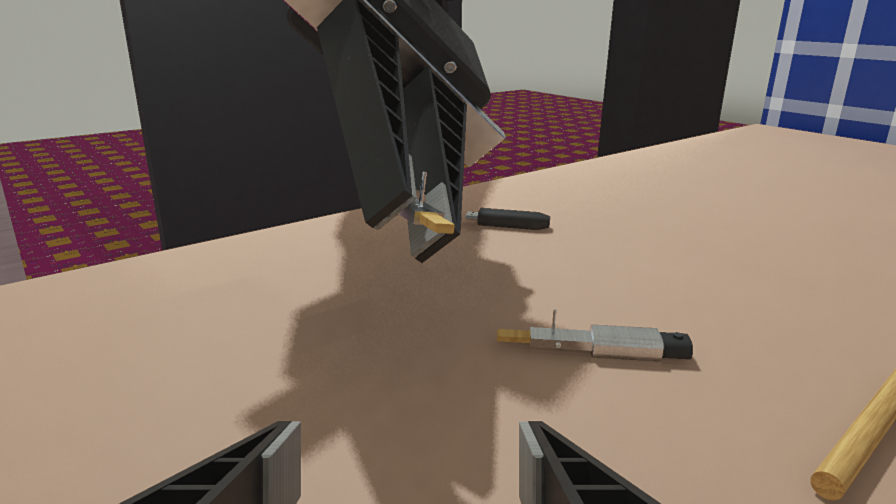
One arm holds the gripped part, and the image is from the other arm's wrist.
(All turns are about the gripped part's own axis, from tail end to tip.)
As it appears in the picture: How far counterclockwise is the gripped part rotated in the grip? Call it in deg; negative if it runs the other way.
32
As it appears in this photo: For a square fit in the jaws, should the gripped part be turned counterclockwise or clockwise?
Clockwise
